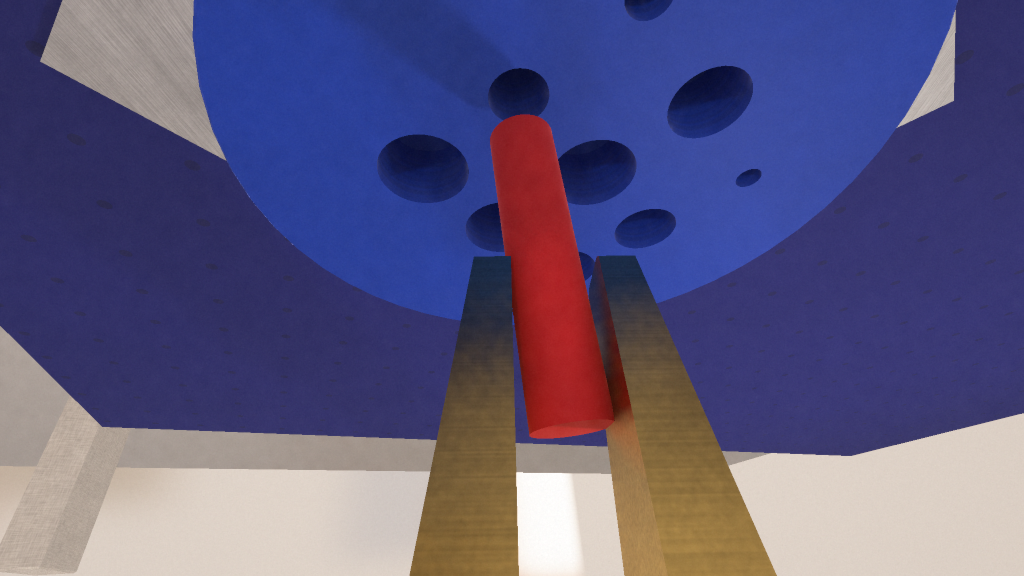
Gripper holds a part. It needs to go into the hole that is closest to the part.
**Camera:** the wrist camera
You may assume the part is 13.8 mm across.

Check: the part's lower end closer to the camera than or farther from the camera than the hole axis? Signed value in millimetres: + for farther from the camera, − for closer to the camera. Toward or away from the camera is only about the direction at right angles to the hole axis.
2.7
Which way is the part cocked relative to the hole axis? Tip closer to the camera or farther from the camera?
closer
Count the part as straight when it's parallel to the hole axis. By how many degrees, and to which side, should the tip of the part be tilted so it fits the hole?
2° to the right
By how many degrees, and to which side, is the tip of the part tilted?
2° to the left
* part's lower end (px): [521, 139]
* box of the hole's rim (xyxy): [488, 68, 549, 123]
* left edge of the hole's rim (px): [488, 101]
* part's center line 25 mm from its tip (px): [537, 233]
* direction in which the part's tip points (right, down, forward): [-0.12, -0.88, 0.45]
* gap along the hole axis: 11.0 mm
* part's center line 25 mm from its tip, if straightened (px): [531, 226]
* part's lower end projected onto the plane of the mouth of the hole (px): [517, 108]
